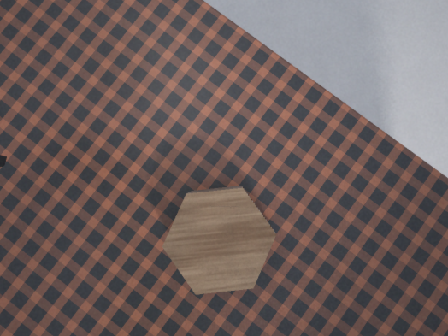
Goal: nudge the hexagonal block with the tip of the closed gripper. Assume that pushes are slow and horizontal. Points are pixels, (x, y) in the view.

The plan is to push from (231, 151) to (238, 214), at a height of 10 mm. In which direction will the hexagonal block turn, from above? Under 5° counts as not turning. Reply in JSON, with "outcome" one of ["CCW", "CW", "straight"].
{"outcome": "CW"}
